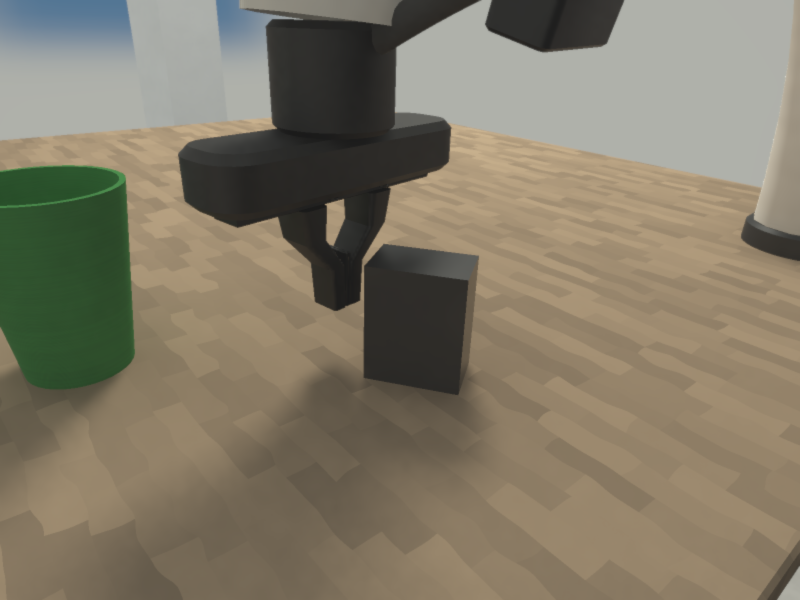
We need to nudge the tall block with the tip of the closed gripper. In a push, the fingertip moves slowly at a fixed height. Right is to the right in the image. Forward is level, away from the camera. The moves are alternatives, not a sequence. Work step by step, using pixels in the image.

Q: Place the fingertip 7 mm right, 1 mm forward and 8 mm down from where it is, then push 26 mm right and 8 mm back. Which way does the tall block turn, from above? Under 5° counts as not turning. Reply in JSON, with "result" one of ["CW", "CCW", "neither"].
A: Center of mass: [420, 318]
Path: [349, 313] to [396, 321]
Looking along the push, its line passes 7 mm left of the center of mass.
Pushing on the left turns it clockwise.
Answer: {"result": "CW"}

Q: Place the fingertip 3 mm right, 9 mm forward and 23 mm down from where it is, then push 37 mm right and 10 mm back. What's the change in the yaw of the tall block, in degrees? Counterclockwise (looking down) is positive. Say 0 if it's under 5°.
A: Center of mass: [420, 318]
Path: [345, 329] to [408, 339]
Looking along the push, its line passes 15 mm left of the center of mass.
Pushing on the left turns it clockwise.
Answer: -21

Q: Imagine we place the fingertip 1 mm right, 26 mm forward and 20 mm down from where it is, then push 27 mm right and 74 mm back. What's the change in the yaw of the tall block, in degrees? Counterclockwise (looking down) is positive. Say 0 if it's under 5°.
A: Center of mass: [420, 318]
Path: [343, 312] to [383, 382]
Looking along the push, its line passes 27 mm right of the center of mass.
Pushing on the right turns it counterclockwise.
Answer: 53
